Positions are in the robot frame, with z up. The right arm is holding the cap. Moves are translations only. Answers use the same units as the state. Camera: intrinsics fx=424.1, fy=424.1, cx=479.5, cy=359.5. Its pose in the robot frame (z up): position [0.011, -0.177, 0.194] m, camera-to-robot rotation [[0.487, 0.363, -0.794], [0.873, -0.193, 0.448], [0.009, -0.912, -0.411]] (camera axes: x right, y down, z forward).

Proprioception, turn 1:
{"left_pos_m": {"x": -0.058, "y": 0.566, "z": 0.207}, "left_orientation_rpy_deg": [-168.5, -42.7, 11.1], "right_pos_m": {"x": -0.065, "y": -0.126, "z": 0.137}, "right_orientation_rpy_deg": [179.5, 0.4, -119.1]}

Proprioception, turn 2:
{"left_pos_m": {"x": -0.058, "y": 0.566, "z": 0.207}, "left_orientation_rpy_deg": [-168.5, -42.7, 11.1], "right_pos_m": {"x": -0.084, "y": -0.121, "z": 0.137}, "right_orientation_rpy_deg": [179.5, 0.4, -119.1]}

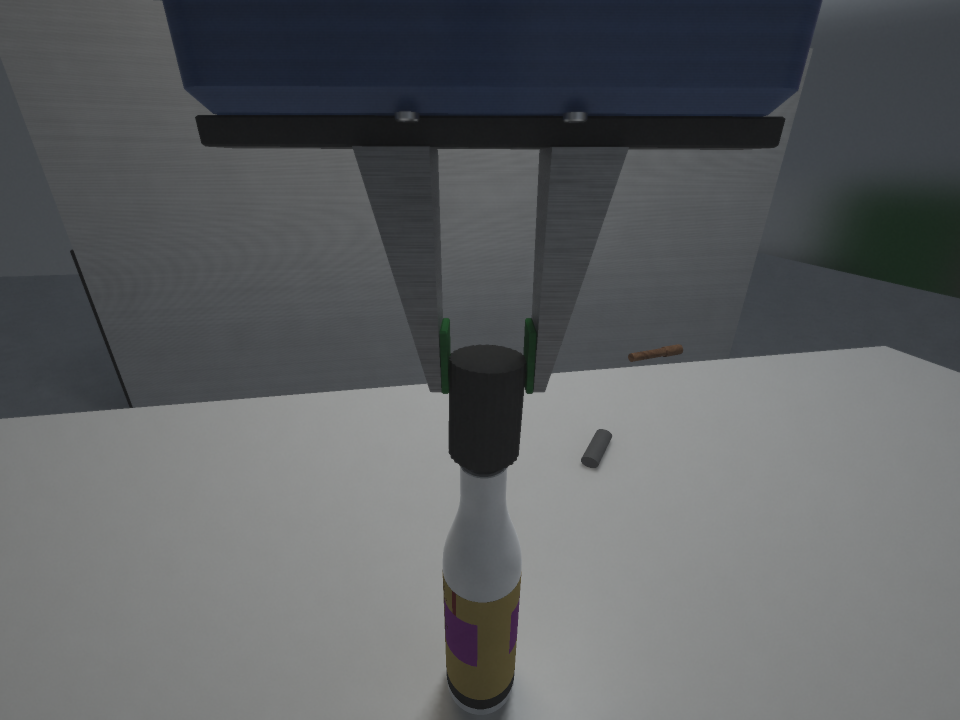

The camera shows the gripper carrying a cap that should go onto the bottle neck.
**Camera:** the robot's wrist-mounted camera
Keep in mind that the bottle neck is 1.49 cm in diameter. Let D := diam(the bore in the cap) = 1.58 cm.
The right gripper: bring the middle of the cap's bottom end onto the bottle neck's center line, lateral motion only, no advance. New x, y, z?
{"x": -0.084, "y": -0.121, "z": 0.137}
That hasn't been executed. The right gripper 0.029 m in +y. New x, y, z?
{"x": -0.084, "y": -0.092, "z": 0.137}
